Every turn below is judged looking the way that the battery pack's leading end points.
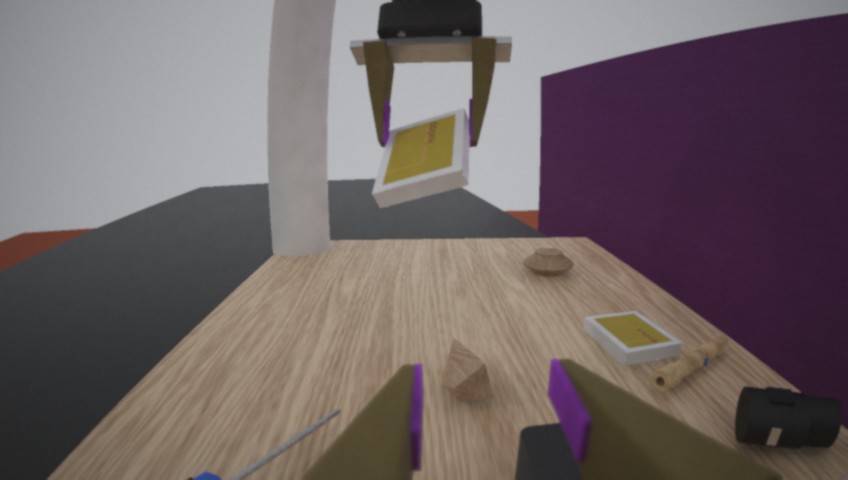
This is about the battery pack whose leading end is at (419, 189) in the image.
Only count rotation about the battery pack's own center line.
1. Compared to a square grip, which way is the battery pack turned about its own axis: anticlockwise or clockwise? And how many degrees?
Clockwise, 18°
